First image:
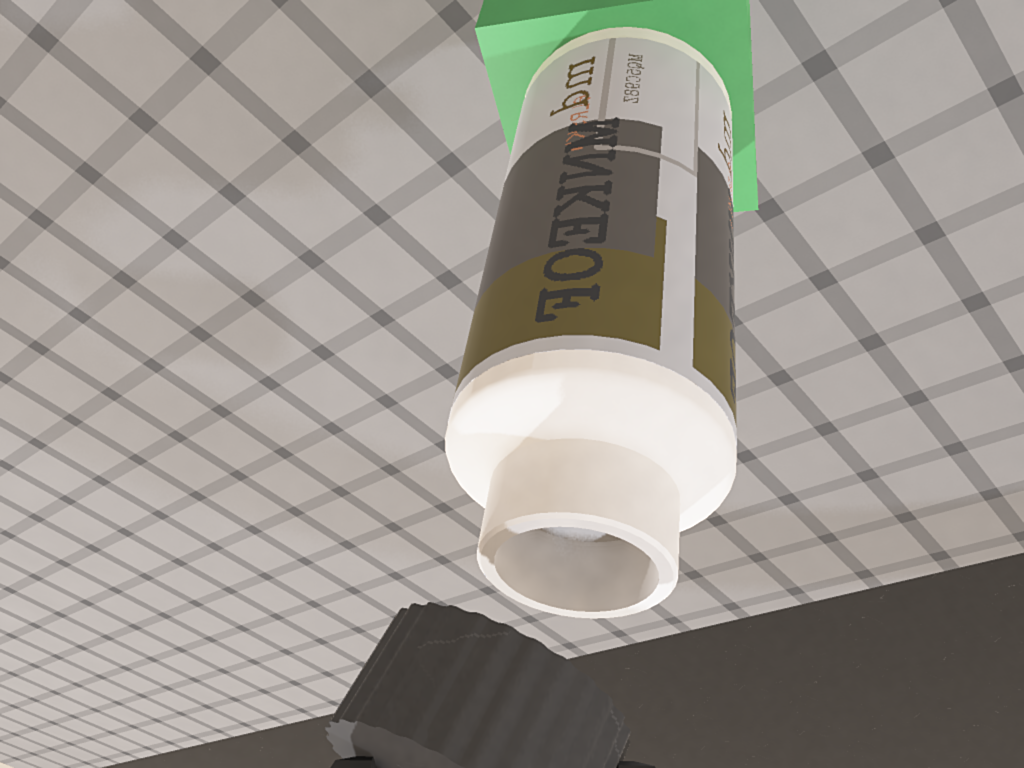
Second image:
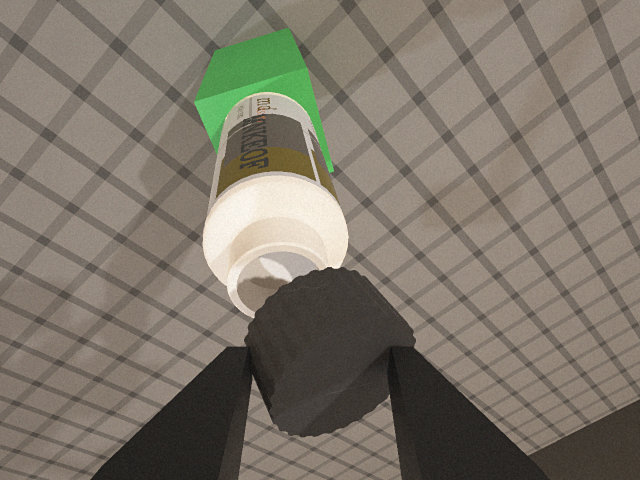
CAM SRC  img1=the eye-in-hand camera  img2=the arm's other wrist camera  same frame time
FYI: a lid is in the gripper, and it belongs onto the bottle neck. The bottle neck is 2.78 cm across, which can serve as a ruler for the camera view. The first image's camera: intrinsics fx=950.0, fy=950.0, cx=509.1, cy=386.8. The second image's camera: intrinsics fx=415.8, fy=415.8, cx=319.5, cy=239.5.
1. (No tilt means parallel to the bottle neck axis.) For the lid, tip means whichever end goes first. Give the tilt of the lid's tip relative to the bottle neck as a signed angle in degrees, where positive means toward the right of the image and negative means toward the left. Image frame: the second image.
-18.3°
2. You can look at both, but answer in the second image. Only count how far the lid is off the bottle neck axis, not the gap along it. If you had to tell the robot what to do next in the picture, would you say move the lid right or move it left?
I'd say move it left.
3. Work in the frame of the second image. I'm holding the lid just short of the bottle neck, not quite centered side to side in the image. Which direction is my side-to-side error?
Rightward.
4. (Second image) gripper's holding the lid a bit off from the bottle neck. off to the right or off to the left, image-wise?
to the right
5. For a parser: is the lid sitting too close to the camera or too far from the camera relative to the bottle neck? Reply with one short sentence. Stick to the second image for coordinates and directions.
It is too close to the camera.
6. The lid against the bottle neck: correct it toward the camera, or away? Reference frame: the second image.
away
